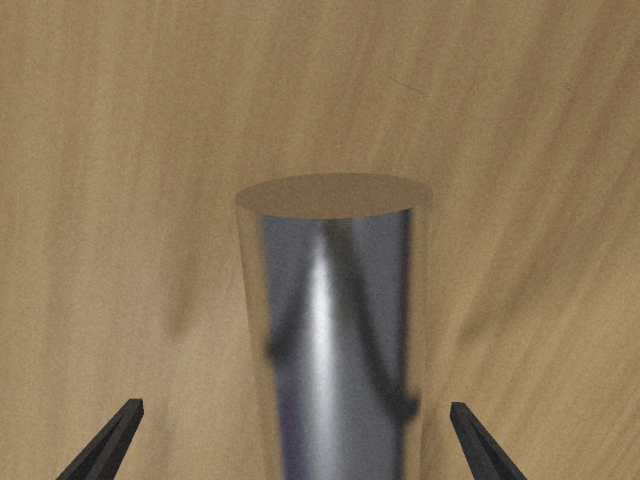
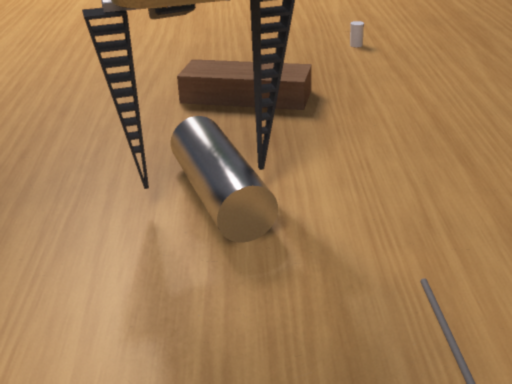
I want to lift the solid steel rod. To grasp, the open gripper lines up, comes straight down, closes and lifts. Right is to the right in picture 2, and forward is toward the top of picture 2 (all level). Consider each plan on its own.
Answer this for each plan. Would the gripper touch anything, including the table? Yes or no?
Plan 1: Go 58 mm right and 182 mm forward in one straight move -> Yes
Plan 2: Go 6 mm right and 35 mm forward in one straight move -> No
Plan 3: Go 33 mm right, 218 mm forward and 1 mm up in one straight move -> Yes
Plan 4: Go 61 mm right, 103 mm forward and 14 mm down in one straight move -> Yes
